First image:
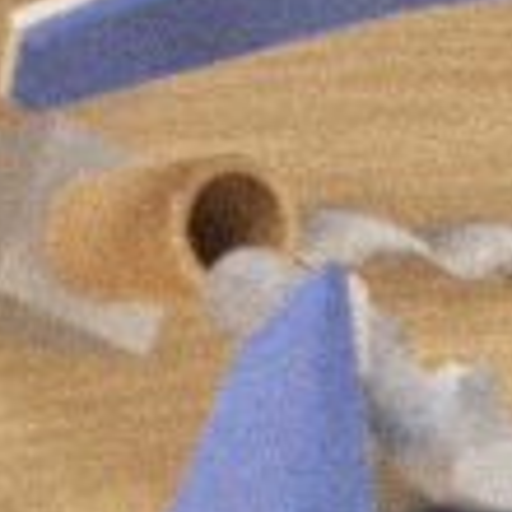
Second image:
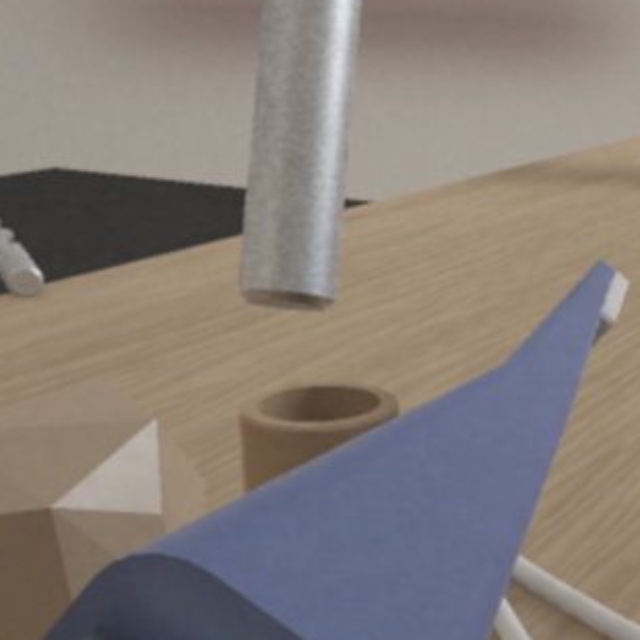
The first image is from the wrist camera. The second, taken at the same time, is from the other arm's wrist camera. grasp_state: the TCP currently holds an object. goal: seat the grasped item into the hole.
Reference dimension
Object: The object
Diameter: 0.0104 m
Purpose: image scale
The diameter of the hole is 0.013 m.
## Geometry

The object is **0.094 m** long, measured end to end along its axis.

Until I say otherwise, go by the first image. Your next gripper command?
Swing the object's tail end 6° toward the top of the picture and 20° to the far side, pivoting on its leading end. Move the object 7 mm toward the top of the picture and 4 mm to the far side. Then slide it straight in.
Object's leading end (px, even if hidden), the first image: [248, 295]
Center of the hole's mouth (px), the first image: [237, 228]
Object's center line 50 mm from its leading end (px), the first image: [361, 367]
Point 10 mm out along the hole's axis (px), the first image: [284, 225]
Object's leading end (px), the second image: [286, 305]
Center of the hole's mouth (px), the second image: [319, 403]
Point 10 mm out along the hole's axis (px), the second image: [314, 314]
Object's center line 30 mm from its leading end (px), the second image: [309, 43]
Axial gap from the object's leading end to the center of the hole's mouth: 9 mm
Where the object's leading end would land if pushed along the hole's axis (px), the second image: [291, 383]
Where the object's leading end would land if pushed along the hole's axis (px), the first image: [206, 296]
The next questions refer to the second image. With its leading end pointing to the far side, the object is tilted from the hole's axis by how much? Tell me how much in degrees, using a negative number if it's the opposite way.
-20
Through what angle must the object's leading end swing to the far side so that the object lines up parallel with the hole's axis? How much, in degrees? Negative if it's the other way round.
20
